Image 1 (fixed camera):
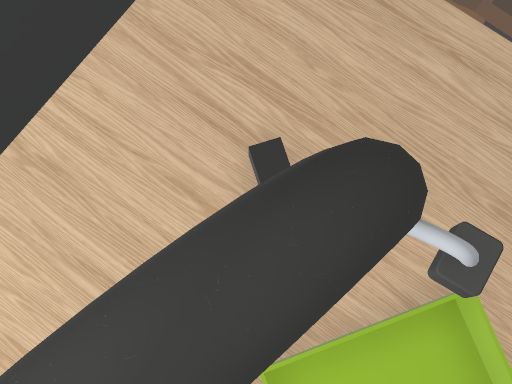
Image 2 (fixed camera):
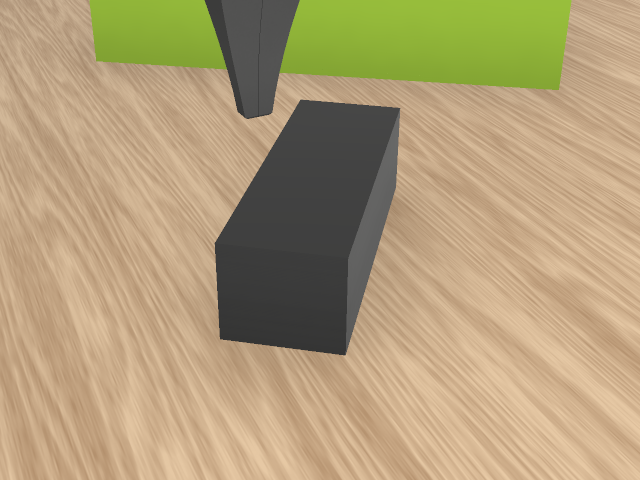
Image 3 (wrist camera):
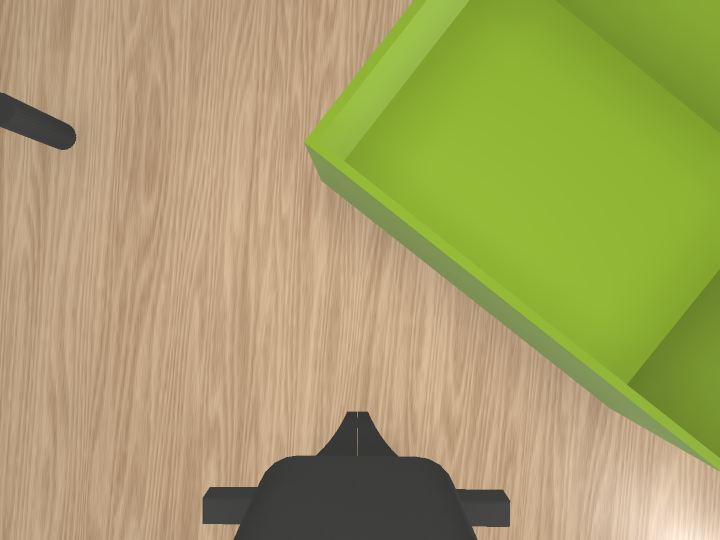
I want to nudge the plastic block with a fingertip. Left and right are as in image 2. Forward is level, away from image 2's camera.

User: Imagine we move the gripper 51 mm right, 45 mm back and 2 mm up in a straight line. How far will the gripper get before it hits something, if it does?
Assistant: About 25 mm
